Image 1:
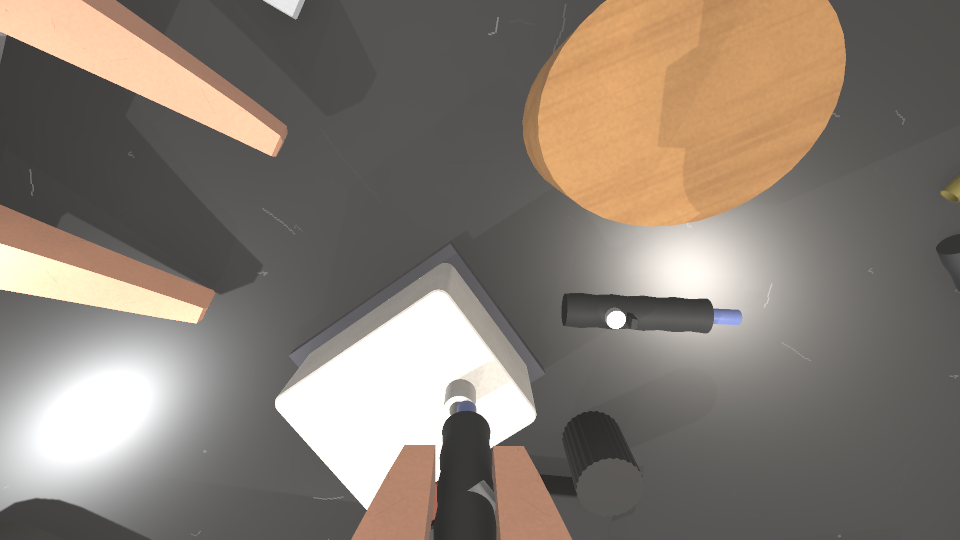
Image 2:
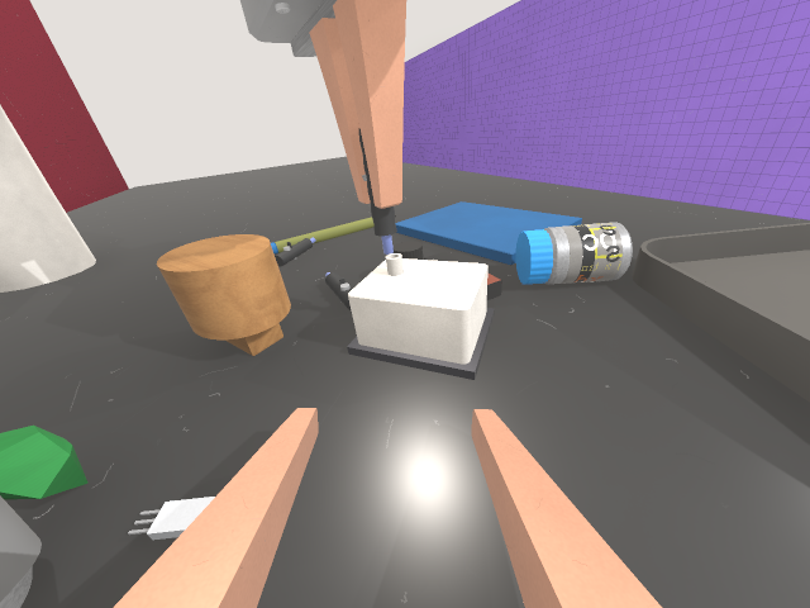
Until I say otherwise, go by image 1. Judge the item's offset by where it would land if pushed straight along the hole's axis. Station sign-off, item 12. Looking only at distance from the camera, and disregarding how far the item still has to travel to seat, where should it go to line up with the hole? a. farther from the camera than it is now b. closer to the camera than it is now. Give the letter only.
a
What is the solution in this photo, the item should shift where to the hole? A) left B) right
A
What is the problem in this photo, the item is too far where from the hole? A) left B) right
B
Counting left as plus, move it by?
1.7 mm
